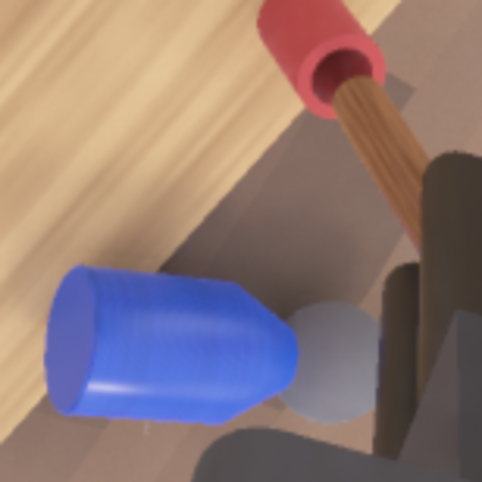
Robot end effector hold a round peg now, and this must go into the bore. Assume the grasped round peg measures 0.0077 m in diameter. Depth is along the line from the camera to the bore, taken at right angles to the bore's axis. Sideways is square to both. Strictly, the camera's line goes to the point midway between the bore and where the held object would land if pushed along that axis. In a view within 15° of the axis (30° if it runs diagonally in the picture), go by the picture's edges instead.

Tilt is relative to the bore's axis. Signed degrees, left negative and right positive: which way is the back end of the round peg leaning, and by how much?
-2°

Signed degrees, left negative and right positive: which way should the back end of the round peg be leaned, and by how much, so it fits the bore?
+2°

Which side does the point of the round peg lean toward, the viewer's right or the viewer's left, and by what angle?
The viewer's right, 2°
